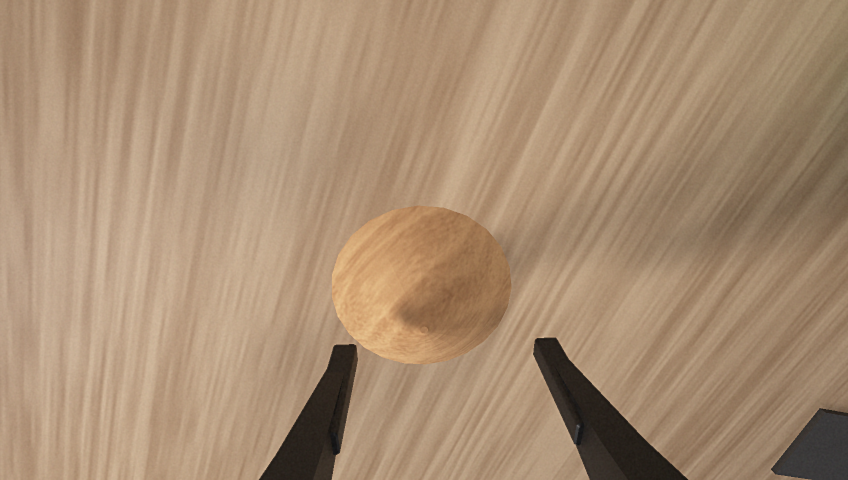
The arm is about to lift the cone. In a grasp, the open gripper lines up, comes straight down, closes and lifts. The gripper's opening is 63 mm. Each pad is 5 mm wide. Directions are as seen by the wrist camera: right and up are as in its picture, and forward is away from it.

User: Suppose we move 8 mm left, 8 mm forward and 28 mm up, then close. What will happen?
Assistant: The fingers miss it, and close on air.

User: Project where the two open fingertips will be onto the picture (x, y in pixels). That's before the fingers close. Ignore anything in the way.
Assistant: (339, 272) and (506, 267)
